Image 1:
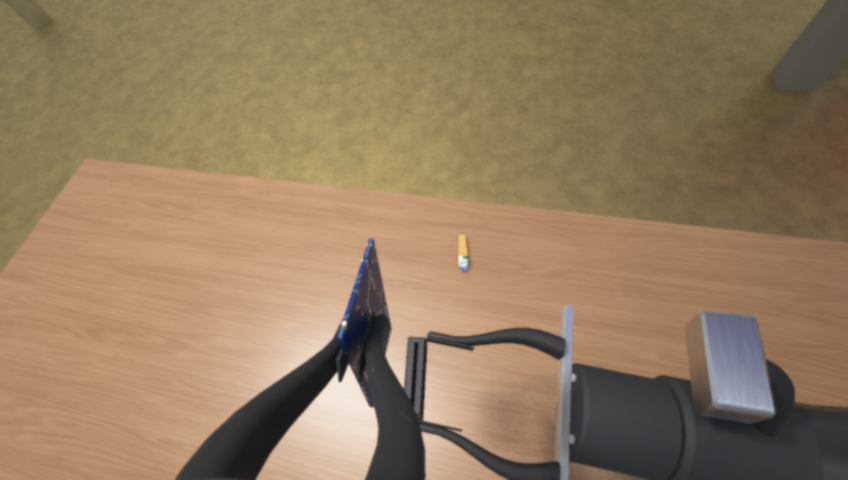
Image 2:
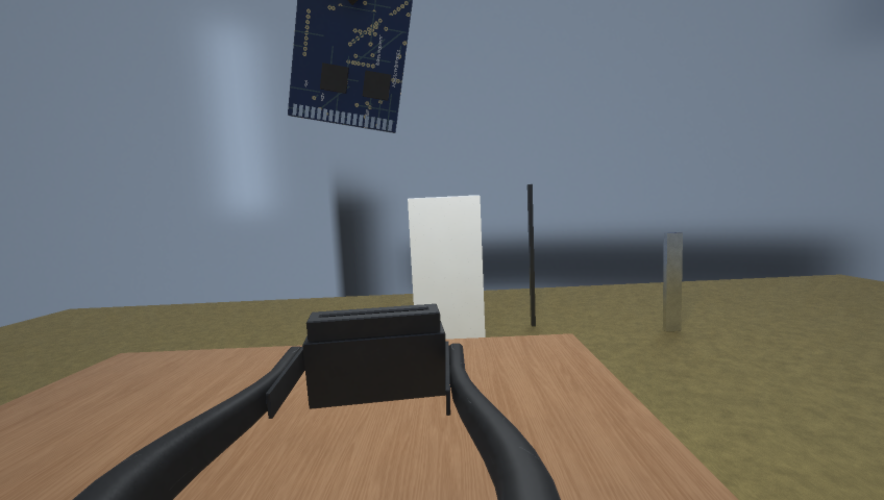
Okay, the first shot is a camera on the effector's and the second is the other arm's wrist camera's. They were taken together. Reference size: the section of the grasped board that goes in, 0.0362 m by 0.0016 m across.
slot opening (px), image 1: (414, 373)
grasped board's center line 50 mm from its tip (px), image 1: (365, 312)

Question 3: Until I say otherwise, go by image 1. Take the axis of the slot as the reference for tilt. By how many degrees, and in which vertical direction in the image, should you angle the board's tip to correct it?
10° up

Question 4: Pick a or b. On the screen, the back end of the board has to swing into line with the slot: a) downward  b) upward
a
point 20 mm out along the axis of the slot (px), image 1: (413, 367)

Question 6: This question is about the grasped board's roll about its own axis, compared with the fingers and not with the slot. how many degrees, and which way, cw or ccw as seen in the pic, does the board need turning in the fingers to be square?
9° ccw

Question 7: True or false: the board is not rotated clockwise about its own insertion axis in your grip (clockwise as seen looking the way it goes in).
False

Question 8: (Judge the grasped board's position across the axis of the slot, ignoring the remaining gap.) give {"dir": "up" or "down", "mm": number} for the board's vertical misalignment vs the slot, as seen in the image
{"dir": "down", "mm": 6.8}

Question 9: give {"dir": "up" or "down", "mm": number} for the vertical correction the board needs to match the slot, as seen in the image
{"dir": "up", "mm": 6.8}
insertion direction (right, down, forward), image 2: [0.02, 0.98, 0.21]
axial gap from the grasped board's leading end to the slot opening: 63.5 mm
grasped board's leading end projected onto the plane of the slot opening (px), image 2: (355, 302)
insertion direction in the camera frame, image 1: [0.01, 0.46, 0.89]
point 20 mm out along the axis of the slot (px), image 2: (371, 255)

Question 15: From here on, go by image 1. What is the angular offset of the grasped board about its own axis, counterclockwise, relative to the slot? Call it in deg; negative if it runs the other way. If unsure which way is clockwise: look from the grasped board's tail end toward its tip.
-6

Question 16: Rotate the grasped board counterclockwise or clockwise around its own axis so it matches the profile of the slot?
counterclockwise
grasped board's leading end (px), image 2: (342, 124)
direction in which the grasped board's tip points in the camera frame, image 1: [0.02, 0.61, 0.79]
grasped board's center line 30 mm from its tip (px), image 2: (352, 30)
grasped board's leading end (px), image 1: (381, 365)
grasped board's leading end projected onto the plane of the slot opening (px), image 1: (393, 385)
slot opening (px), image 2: (374, 312)
